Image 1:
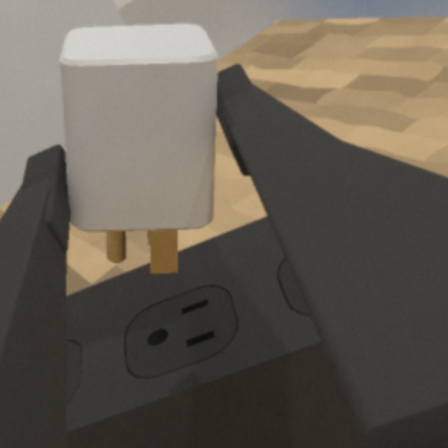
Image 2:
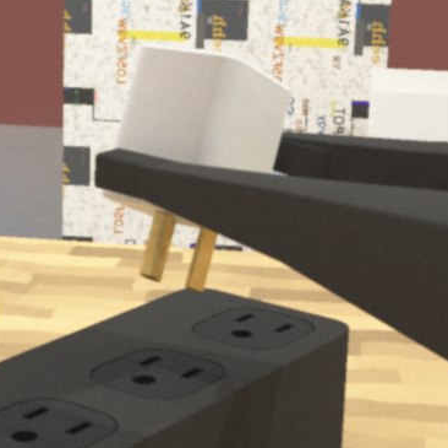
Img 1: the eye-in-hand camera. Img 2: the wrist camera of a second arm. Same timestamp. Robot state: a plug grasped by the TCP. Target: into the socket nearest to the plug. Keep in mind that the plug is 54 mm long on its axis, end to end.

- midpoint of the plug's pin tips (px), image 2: [160, 281]
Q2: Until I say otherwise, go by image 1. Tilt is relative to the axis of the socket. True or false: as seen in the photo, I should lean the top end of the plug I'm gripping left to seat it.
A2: True
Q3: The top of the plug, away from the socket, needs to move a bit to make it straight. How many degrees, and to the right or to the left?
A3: 23.1° to the left
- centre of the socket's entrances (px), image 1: [178, 329]
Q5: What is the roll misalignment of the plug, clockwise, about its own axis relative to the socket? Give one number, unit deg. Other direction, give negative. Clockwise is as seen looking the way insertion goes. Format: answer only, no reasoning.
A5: -0.3
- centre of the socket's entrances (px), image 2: [158, 372]
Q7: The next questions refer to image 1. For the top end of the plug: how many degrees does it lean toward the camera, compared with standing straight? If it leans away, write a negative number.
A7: +5.4°
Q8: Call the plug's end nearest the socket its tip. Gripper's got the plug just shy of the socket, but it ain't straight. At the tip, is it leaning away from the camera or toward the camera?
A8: Away
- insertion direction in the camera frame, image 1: [0.44, 0.83, 0.34]
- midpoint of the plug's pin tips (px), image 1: [141, 258]
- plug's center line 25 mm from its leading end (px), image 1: [139, 164]
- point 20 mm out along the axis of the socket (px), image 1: [146, 268]
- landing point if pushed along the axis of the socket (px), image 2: [158, 372]
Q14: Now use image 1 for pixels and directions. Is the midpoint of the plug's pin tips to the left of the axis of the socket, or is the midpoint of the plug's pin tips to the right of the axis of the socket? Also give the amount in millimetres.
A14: 0.2 mm right
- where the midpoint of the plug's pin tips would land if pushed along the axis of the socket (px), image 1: [179, 328]
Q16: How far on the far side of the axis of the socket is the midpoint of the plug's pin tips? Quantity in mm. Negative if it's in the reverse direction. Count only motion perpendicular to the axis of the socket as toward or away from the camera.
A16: 0.0
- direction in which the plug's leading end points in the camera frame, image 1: [0.04, 0.93, 0.38]
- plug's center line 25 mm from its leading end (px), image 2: [187, 181]
